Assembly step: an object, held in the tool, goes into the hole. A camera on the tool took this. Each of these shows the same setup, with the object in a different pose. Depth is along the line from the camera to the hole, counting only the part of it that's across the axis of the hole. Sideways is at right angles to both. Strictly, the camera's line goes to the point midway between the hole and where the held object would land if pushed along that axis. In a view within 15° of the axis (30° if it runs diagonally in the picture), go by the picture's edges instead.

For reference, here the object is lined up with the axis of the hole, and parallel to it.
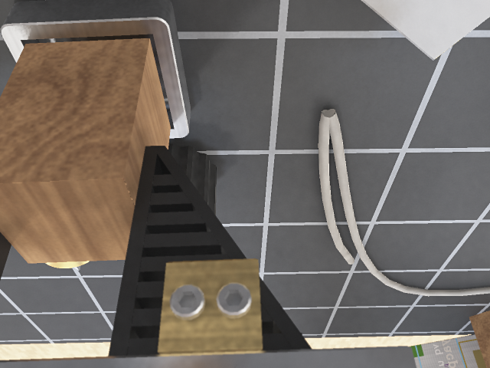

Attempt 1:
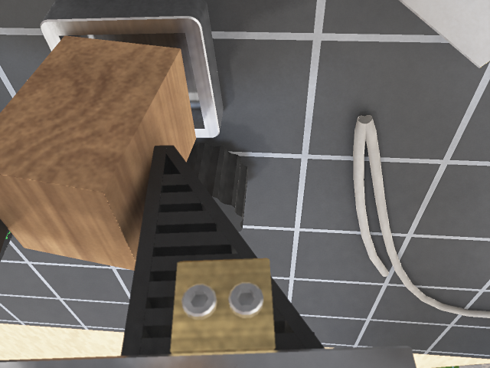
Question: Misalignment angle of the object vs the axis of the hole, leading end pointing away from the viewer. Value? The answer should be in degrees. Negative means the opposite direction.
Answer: -4

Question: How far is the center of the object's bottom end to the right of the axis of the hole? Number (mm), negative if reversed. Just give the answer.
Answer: -0.2

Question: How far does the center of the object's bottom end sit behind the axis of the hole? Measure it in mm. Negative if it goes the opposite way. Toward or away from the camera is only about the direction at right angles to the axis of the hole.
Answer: -0.4

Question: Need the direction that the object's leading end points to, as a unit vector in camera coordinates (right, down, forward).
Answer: [0.23, -0.77, 0.60]

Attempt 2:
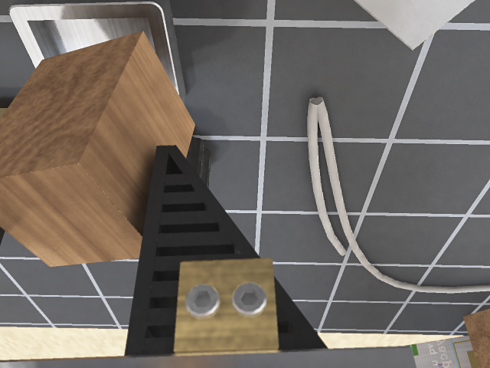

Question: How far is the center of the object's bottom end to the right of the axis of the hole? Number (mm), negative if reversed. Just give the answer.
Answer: 6.8

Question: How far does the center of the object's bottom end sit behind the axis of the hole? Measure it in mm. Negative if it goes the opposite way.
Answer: -4.5

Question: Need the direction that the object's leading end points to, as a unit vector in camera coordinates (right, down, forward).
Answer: [0.11, -0.75, 0.65]

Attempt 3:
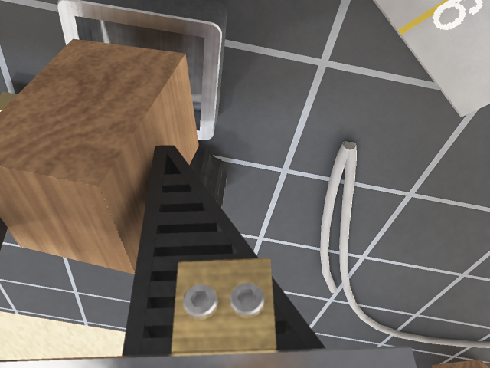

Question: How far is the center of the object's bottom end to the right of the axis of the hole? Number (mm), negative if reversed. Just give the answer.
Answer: 0.8

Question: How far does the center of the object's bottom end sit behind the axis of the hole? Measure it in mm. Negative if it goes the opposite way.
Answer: 2.1

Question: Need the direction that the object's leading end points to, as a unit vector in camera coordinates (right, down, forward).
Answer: [0.26, -0.72, 0.64]

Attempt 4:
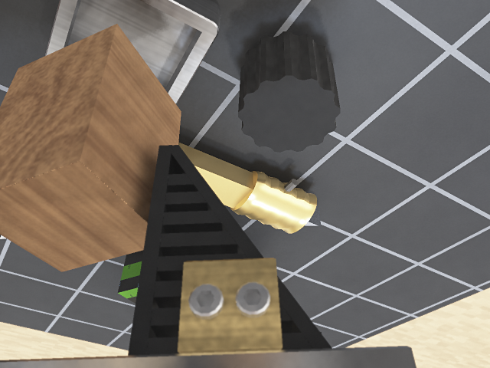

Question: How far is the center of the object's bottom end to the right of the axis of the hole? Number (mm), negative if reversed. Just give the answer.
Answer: -2.1

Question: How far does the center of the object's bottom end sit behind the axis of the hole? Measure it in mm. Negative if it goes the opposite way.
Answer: 4.5

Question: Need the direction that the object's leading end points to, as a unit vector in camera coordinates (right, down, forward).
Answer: [-0.03, -0.78, 0.63]
